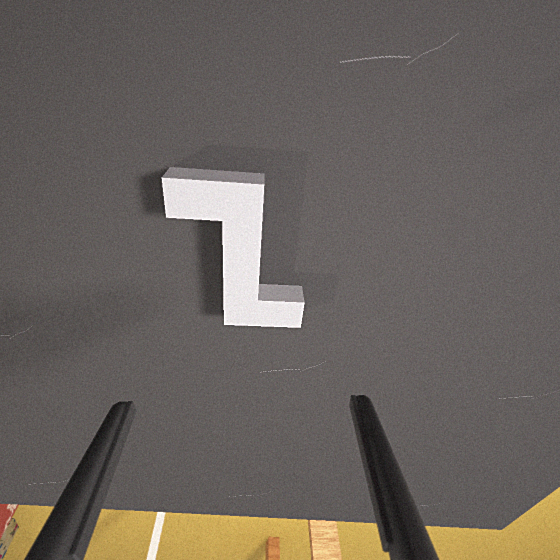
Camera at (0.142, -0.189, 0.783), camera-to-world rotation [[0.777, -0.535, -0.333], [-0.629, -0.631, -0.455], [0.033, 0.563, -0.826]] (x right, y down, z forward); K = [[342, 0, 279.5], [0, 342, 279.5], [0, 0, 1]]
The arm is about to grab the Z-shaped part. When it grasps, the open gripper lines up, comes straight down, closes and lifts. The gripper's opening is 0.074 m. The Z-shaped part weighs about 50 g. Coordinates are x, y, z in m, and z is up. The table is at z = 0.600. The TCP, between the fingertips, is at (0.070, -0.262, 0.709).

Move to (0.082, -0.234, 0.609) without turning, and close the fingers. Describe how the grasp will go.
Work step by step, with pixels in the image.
Open fingertips: (166, 210) and (303, 209)
Their height above the table: 0.009 m
Way in: clear.
The fingers overlap it by 0.009 m from their tips.
Width at the pads: 0.050 m
Once gripped, the pads press on it about 5° from head-on.
Weight: about 50 g
Center of mass: (242, 255), 0.031 m horizontally from the middle of where it's gripped
The pads can hold that.
Answer: It's held firmly, and lifts cleanly.

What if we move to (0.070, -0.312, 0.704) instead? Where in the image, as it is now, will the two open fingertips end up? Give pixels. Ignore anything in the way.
(236, 448) and (409, 443)

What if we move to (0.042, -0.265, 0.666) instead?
(130, 353) and (284, 350)

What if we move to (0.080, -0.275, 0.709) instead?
(182, 412) and (391, 406)

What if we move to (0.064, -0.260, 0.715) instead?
(111, 425) and (332, 419)

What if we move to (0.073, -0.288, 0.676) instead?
(207, 367) and (368, 363)

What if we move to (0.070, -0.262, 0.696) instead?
(146, 374) and (342, 369)

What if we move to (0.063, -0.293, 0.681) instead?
(199, 389) and (359, 385)
